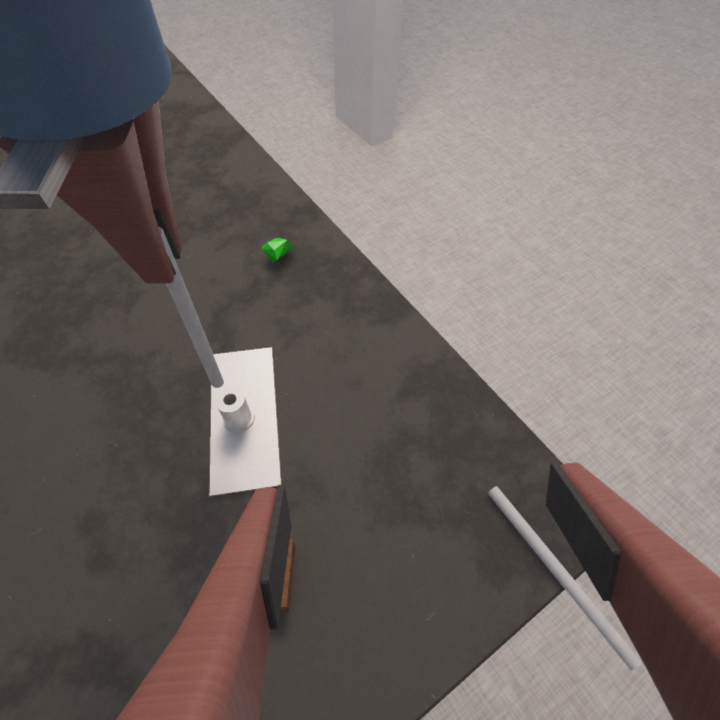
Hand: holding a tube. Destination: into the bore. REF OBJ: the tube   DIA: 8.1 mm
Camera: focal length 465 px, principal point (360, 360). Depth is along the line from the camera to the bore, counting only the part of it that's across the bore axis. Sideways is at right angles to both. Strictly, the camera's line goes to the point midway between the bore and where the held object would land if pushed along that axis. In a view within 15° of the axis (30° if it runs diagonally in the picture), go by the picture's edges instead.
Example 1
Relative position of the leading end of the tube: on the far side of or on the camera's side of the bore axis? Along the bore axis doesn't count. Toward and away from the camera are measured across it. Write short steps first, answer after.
Tip at (217, 382), bore at (229, 399)
Gap along the axis ≈ 27.0 mm
Pushed straight in, it lands at (227, 402)
Its miss has a component of 1.6 px towards the camera
Scale that way ≈ 1.2 px/mm
Offset = 1.6 / 1.2 = 1.3 mm
Answer: camera's side
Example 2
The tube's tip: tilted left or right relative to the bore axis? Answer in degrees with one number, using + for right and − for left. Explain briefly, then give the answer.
Tip at (217, 382)
50 mm back along its center line: (197, 335)
If it were straight, that would be at (196, 338)
The difference has a component of 1.8 px right
At about 1.83 px/mm, that's 1.8 / 1.83 = 1.0 mm
Its top leans asin(1.0 / 50) = 1° that way, so its tip points left
Answer: -1
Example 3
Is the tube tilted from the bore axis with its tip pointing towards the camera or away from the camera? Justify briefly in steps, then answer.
Tip at (217, 382)
50 mm back along its center line: (197, 335)
If it were straight, that would be at (196, 338)
The difference has a component of 1.9 px away from the camera
At about 1.36 px/mm, that's 1.9 / 1.36 = 1.4 mm
Its top leans asin(1.4 / 50) = 2° that way, so its tip points towards the camera
Answer: towards
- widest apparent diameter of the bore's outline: 14 px
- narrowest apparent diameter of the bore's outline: 11 px
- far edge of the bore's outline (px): (227, 394)
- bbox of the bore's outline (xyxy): [223, 393, 236, 405]
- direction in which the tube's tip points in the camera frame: [-0.02, 0.58, 0.82]
